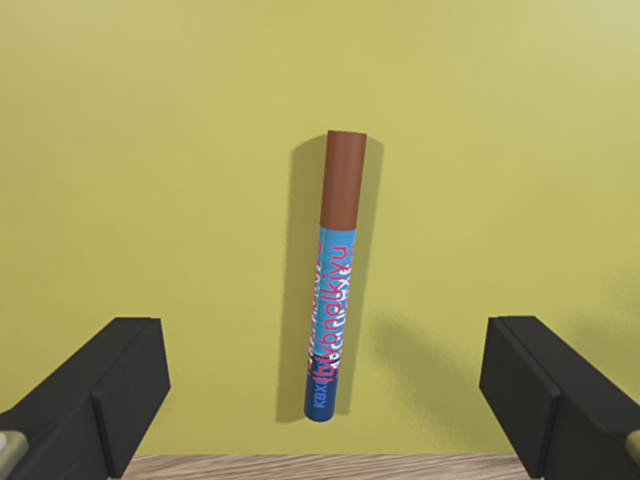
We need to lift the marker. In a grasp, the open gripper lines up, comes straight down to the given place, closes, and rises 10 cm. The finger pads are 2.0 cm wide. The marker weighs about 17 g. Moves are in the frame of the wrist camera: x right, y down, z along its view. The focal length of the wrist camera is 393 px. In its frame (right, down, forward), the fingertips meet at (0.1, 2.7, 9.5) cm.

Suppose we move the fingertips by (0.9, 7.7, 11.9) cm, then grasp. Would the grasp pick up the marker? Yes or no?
No

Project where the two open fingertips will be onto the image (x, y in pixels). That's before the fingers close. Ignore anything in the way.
(268, 432) and (407, 432)

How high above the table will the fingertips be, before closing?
0.3 cm
